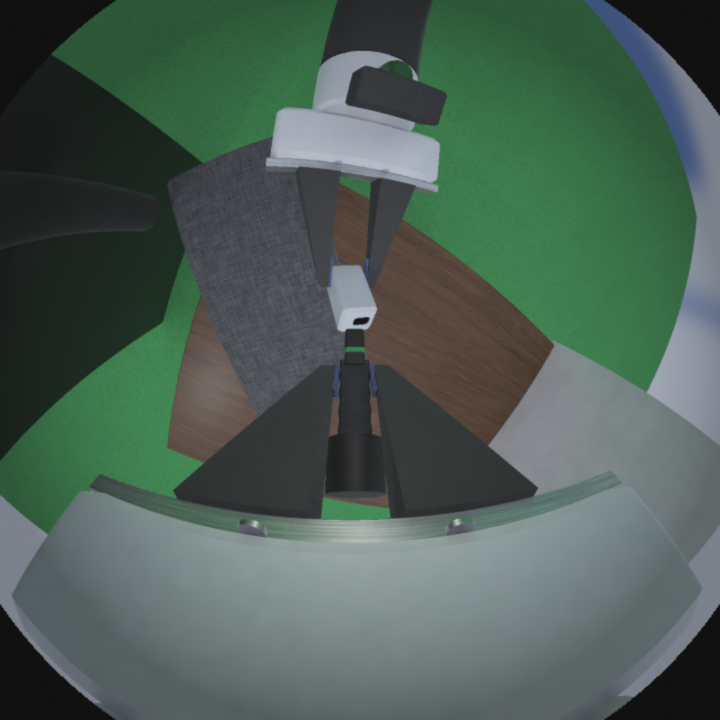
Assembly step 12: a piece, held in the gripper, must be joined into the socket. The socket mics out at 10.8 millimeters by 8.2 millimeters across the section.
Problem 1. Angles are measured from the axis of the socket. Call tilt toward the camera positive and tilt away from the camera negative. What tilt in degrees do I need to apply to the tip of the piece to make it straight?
+13.5°
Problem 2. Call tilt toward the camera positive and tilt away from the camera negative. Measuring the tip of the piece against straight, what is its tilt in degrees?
-13.5°
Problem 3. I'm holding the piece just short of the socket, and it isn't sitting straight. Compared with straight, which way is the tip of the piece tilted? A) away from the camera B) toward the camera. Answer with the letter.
A
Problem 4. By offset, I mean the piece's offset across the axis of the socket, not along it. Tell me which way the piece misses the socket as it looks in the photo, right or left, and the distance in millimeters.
Left, 5.7 millimeters
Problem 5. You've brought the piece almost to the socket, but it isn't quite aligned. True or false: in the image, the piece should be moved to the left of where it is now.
False
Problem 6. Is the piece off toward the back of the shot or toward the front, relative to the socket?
Toward the front
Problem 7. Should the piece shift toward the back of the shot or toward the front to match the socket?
Toward the back
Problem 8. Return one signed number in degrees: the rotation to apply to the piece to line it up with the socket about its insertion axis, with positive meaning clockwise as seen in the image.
10.5
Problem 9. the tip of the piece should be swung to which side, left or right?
left
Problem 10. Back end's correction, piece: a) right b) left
a
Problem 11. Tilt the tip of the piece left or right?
Left
